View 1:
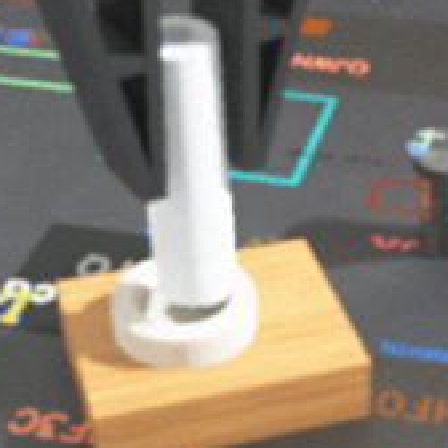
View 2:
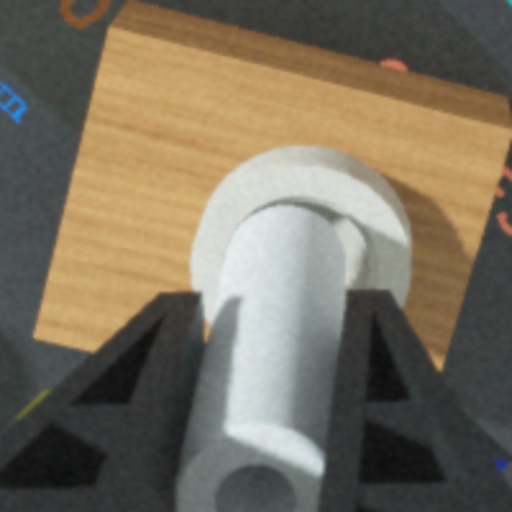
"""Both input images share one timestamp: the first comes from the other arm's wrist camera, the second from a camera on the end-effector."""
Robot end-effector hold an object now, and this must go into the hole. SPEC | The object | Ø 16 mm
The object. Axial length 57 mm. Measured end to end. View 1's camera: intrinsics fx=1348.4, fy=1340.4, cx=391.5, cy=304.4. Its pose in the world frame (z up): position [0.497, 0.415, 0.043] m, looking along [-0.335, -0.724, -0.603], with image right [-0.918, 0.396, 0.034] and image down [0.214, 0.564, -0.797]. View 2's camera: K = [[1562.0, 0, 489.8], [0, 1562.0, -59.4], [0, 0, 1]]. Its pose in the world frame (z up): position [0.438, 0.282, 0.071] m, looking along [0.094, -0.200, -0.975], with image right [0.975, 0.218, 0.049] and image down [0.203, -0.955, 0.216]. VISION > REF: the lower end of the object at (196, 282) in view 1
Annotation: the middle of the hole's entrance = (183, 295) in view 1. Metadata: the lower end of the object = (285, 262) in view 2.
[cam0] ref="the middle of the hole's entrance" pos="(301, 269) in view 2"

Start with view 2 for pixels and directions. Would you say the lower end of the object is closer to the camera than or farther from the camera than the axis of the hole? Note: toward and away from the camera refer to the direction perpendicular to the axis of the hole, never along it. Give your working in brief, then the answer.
View 2: tip at (285, 262), hole at (301, 269)
View 1: tip at (196, 282), hole at (183, 295)
Let g be the gap along the axis, d the offset away from view 2's camera, and s the offset to the right in view 2
s ≈ -2.2 mm
In view 2 it looks -0.6 mm out along the axis: 0.42 g + 0.91 d + 0.01 s = -0.6
In view 1 it looks 2.6 mm out along the axis: 0.8 g + 0.57 d - 0.16 s = 2.6
Solving: g = 4.9 mm, d = -2.9 mm
Final answer: closer

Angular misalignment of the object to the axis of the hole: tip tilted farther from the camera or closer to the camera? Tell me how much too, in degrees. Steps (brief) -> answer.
If it were straight, the object would be seen about 24° from end-on
It's seen about 24° from end-on
Its back end leans 24 - 24 = 0°
Final answer: 0°

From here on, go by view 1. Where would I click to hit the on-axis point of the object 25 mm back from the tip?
(186, 181)

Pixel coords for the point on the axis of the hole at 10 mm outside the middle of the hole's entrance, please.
(180, 257)

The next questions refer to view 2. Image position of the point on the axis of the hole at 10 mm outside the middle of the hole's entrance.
(296, 301)

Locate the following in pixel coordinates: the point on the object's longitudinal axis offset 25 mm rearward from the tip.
(274, 349)

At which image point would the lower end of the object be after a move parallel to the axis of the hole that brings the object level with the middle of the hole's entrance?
(288, 247)

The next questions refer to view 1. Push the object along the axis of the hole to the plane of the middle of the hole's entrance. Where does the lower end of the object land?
(197, 300)

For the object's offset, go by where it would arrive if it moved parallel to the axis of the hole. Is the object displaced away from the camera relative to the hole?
No

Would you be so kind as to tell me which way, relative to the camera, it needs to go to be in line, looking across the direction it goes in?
Away from the camera
